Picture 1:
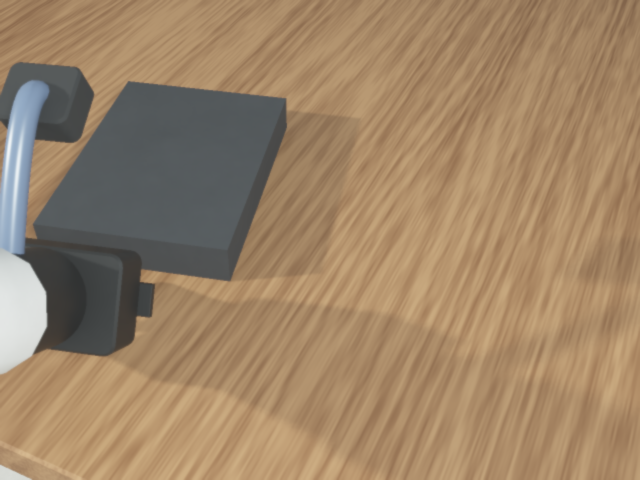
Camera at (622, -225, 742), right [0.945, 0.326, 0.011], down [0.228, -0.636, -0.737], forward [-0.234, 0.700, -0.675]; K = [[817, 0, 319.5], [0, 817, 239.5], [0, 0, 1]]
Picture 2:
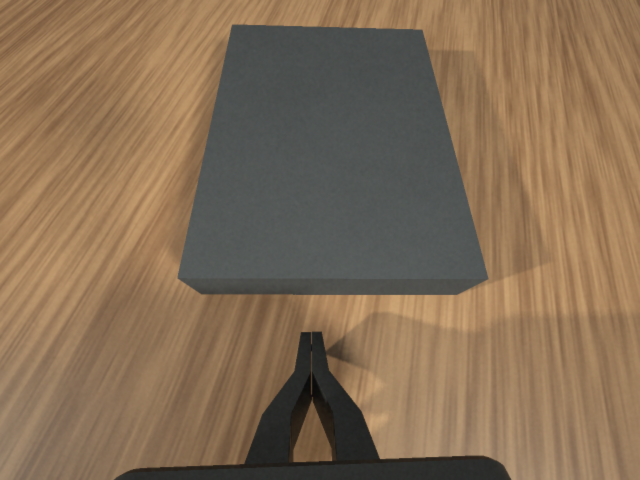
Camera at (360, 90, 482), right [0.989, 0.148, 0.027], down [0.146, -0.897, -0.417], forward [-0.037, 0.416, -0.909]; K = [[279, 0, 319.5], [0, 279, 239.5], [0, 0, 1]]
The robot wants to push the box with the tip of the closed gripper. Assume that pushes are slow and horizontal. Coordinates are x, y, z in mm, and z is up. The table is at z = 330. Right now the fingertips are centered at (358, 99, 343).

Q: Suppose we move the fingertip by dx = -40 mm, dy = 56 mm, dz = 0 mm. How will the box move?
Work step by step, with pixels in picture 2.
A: The push goes from (311, 346) to (256, 229).
In picture 2, it goes mostly up.
The center of mass is at (329, 141).
The push's line passes left of the center of mass.
Pushing up, left of the center of mass, turns it clockwise.
Answer: It slides, and turns clockwise by about 15° (seen from above).

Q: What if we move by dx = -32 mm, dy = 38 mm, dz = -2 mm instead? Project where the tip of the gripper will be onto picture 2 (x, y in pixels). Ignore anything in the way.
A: (263, 261)
